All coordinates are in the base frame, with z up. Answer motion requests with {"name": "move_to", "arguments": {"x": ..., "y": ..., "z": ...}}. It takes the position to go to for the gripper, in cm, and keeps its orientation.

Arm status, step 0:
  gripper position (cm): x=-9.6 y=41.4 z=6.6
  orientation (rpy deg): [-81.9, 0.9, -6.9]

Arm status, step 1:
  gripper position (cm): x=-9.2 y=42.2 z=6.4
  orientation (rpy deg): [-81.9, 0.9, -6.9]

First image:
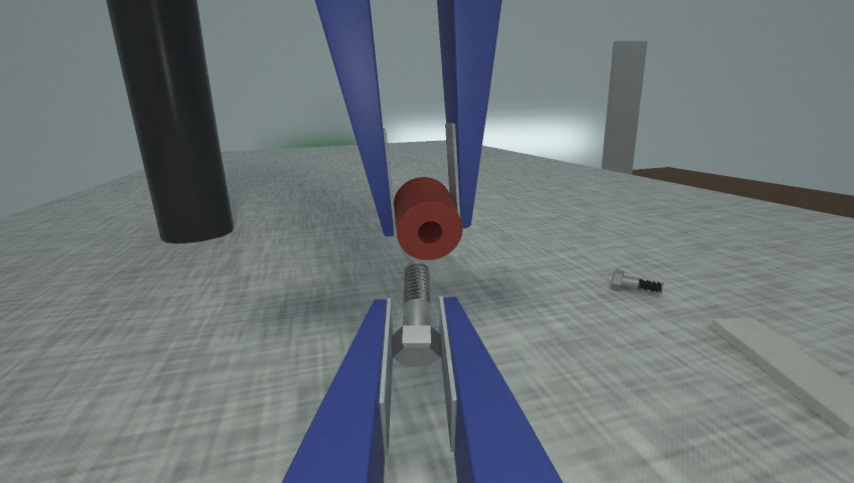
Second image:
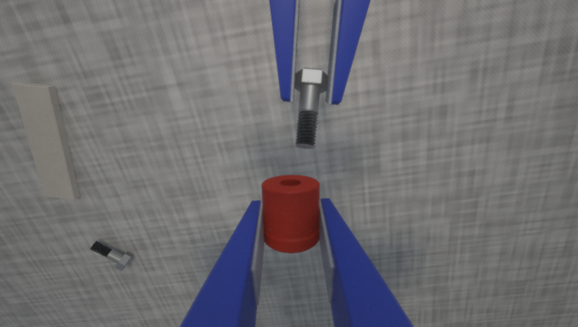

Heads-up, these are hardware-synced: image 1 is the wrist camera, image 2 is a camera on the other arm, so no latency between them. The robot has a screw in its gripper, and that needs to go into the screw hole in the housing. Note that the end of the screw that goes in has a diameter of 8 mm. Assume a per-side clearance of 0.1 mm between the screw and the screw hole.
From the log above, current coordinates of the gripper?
x=-9.2 y=42.2 z=6.4

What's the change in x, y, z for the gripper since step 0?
x=0.4 y=0.8 z=-0.2
